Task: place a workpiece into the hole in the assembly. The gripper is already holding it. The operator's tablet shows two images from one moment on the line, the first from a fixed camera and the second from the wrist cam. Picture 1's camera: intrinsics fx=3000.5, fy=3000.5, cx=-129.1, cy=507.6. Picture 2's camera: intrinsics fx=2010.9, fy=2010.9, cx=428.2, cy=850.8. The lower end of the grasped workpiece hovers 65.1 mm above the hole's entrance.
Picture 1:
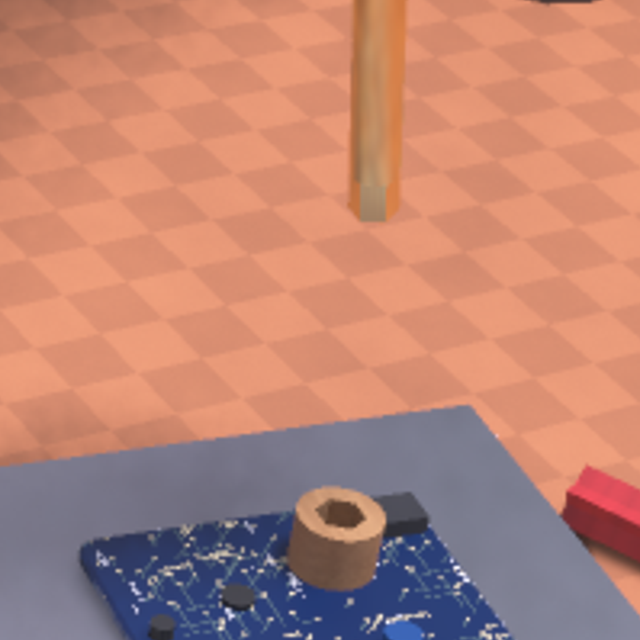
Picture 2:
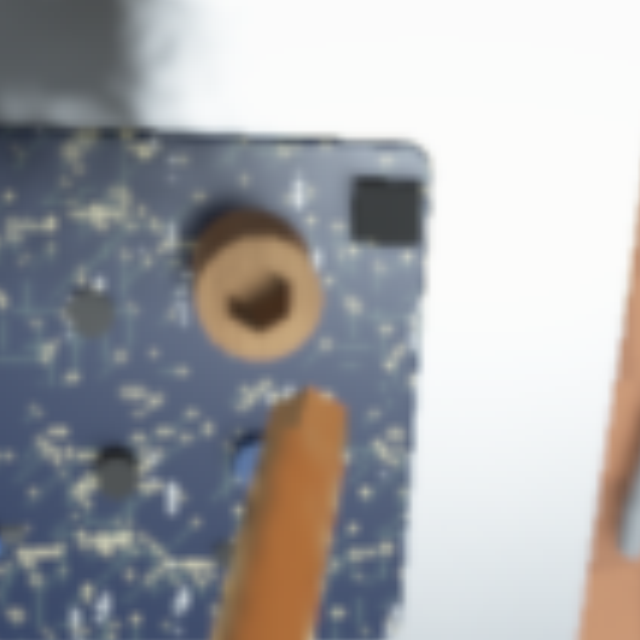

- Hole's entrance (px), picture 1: x=341, y=514
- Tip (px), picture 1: x=373, y=209
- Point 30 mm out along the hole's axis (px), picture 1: x=366, y=390
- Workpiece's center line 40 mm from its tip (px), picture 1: x=378, y=42
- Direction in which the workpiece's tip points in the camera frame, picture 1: [0.10, 0.68, 0.73]
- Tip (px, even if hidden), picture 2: x=309, y=421
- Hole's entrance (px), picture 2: x=259, y=299
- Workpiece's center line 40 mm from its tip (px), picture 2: x=265, y=624
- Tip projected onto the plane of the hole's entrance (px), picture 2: x=259, y=230
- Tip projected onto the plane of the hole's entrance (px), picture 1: x=319, y=485
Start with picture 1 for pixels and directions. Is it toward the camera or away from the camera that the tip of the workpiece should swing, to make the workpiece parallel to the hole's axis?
Toward
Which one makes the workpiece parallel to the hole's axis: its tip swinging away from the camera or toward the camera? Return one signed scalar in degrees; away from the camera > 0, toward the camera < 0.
-12
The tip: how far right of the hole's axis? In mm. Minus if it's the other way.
-5.4
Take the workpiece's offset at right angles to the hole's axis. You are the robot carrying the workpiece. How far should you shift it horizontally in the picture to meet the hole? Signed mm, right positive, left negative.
+5.4 mm
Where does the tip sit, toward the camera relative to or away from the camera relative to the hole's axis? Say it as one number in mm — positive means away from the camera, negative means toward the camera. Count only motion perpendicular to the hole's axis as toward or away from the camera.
8.2
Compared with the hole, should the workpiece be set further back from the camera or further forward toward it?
Further forward
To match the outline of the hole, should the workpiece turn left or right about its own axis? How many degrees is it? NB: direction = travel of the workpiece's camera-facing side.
Left, 3°
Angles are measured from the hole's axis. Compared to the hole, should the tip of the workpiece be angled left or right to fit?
Left.
